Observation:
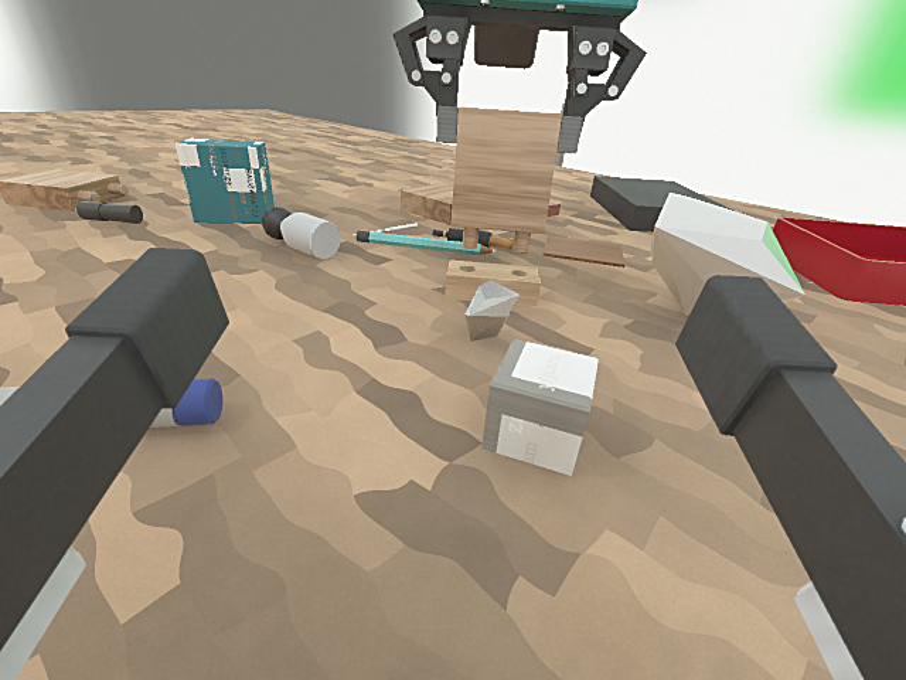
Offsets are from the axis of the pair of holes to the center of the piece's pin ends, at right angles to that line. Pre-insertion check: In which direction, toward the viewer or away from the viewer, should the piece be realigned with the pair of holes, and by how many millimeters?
Toward the viewer, 8 mm
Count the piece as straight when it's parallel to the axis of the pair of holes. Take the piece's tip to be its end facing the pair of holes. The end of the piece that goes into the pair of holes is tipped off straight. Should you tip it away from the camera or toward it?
away
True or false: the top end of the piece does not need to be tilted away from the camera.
True
